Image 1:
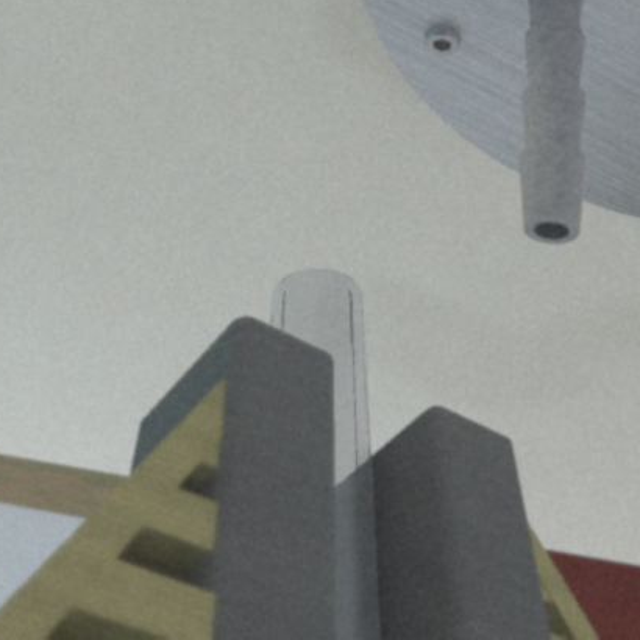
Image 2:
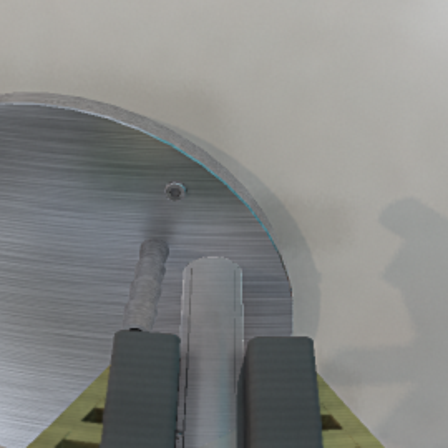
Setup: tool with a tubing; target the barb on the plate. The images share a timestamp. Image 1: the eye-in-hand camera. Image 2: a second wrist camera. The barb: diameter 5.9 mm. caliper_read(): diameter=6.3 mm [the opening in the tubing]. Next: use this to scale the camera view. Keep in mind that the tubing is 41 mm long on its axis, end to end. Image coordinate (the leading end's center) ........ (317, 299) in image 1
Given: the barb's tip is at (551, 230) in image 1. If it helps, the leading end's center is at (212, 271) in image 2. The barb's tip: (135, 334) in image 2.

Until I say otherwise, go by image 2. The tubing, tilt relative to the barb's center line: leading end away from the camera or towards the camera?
Towards
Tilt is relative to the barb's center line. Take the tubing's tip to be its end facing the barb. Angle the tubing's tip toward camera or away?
away
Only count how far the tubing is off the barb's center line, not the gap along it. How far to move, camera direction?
18.6 mm away from the camera.
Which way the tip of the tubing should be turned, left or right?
It should be turned to the right.
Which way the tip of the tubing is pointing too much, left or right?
It points too much to the left.
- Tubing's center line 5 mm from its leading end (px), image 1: (317, 343)
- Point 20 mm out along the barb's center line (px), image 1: (547, 480)
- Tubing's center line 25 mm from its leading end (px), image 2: (209, 423)
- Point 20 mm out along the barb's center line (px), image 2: (116, 414)
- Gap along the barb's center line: 5.5 mm
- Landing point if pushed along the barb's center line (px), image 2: (213, 253)
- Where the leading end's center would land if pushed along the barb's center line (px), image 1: (327, 246)
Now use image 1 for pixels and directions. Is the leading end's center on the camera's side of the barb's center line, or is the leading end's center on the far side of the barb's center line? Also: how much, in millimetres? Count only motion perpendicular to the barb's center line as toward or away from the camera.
Far side, 8.2 mm
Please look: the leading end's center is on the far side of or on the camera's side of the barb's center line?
Far side
